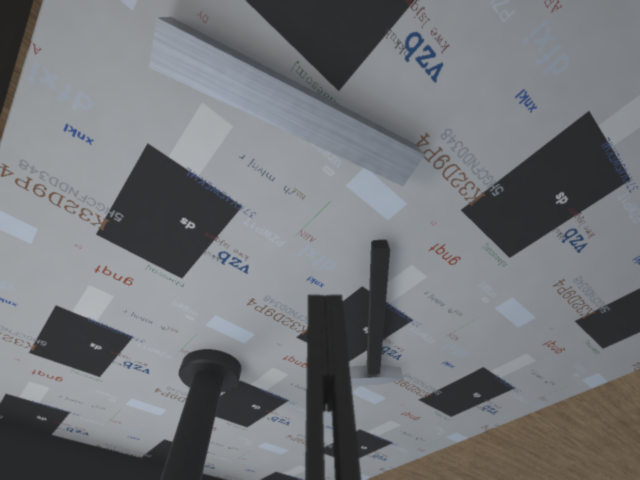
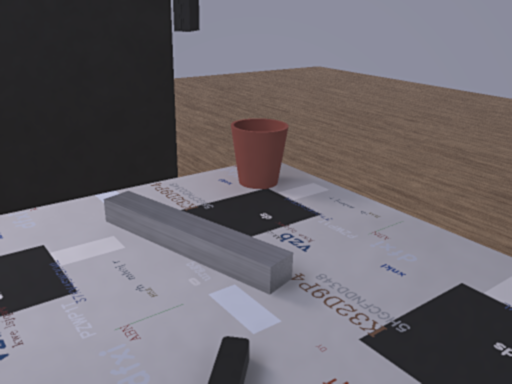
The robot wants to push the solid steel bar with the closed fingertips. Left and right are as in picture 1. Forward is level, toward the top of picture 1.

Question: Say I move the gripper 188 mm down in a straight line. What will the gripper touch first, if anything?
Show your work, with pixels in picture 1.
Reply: Path of the gripper's tip: (324, 314) to (317, 145)
Height above the table: 204 mm to 16 mm
After 178 mm, a finger hits the solid steel bar at (319, 137).
Answer: The solid steel bar
